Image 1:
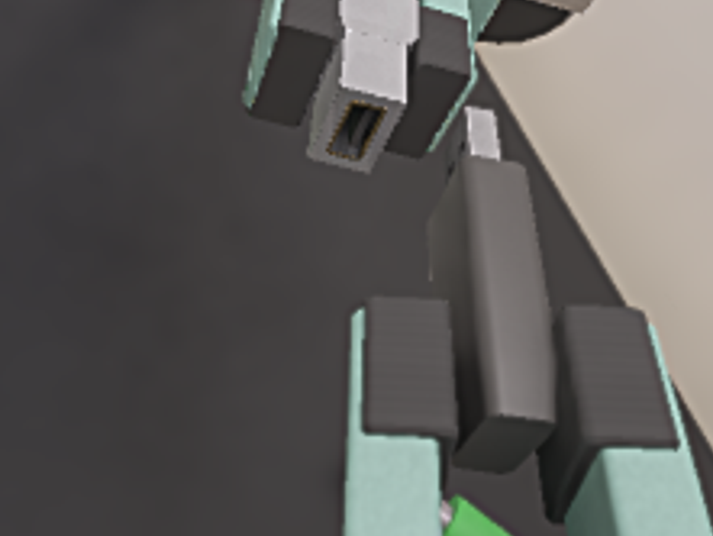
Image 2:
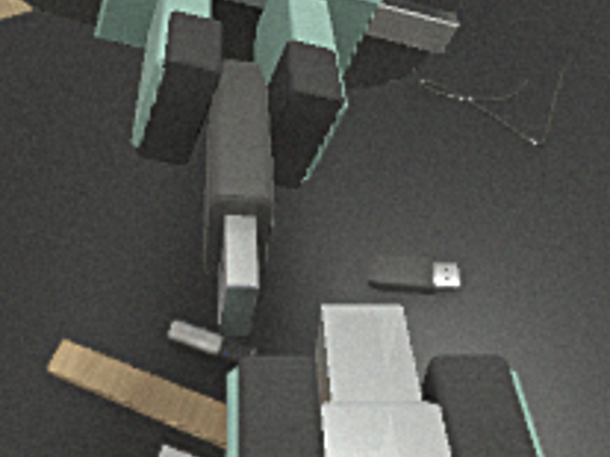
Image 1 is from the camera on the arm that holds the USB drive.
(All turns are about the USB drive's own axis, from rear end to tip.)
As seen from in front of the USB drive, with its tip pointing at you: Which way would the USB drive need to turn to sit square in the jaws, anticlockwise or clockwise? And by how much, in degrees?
13° clockwise

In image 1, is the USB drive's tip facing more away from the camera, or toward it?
Away

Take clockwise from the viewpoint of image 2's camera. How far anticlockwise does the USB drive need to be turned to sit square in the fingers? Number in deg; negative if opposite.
-13

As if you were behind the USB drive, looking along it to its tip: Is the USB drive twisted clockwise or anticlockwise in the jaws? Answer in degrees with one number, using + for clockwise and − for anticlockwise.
13
